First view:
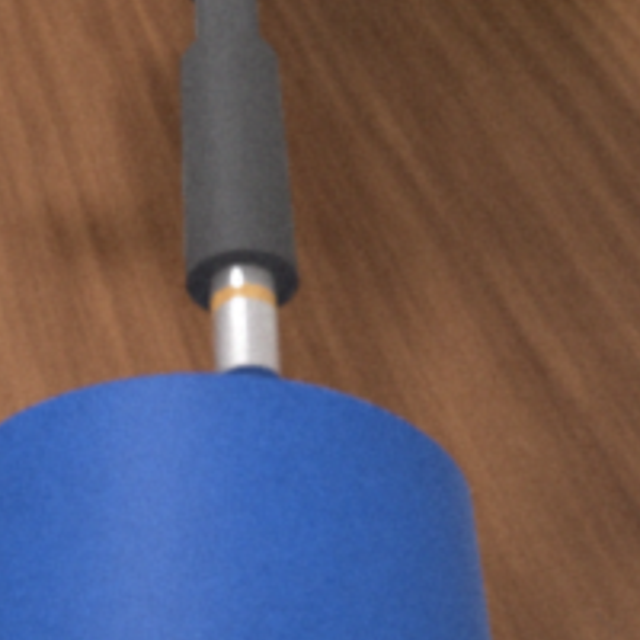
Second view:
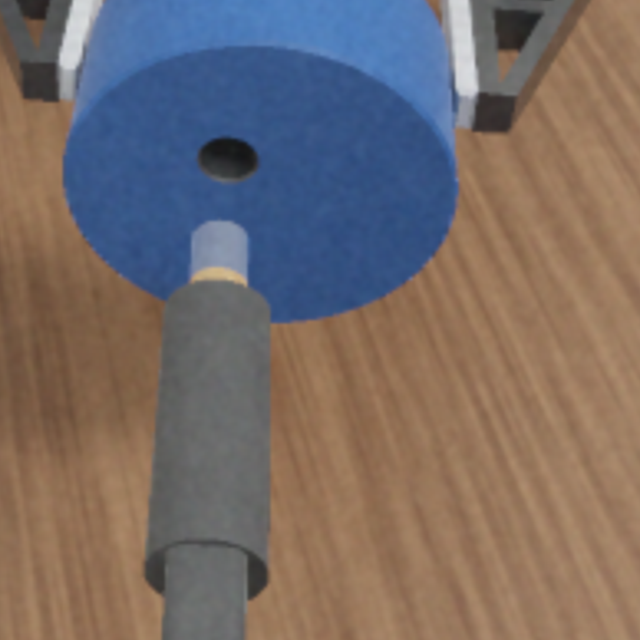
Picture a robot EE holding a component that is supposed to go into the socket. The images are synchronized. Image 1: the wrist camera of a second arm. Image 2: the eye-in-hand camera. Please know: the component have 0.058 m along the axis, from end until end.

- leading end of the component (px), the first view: (248, 382)
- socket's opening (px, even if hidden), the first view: (249, 485)
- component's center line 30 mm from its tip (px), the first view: (228, 62)
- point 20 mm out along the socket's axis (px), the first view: (245, 227)
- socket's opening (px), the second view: (228, 160)
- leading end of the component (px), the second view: (220, 238)
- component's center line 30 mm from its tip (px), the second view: (206, 580)
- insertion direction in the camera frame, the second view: [0.10, -0.63, 0.77]
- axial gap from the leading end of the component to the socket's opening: 8 mm
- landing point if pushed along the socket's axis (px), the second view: (227, 169)
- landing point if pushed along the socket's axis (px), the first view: (250, 494)
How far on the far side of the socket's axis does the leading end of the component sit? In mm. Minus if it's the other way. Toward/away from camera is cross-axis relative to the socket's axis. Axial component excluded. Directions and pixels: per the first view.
1
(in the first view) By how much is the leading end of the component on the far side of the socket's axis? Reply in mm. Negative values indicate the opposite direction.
1
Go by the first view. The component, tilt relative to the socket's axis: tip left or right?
right
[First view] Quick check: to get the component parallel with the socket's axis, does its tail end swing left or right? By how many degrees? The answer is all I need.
right, 2°
